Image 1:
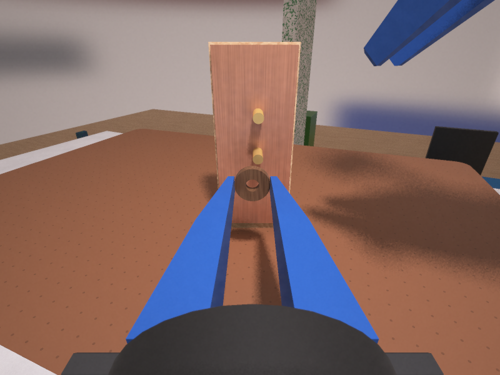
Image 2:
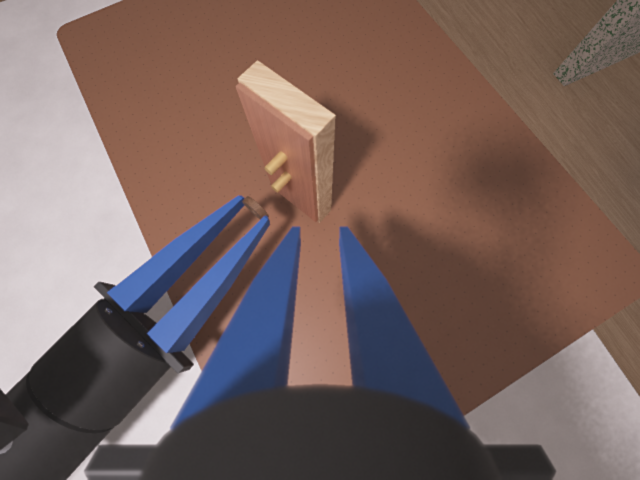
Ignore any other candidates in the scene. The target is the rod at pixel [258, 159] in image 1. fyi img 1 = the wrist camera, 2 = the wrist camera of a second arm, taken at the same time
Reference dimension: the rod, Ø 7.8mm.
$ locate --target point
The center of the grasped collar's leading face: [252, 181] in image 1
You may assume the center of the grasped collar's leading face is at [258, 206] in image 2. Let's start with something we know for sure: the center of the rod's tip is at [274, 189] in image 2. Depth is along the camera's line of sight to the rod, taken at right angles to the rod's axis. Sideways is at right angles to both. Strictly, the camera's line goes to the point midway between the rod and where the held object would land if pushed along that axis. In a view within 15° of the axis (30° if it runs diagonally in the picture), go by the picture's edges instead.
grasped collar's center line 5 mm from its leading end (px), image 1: [252, 185]
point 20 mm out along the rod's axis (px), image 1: [258, 170]
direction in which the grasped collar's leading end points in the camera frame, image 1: [0.01, -0.45, 0.89]
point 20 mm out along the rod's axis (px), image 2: [257, 206]
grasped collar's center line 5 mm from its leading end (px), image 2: [254, 210]
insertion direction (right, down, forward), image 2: [0.65, -0.74, 0.20]
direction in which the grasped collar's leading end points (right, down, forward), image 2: [0.66, -0.73, 0.20]
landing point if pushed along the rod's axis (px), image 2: [272, 191]
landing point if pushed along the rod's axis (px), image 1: [252, 171]

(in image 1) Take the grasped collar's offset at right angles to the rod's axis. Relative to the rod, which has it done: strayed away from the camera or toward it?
away

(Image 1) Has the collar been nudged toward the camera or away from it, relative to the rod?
Away from it

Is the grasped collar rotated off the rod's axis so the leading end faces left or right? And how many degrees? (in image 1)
0.7° right

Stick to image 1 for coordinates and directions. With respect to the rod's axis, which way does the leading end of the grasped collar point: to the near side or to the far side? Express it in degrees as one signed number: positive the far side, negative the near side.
0.0
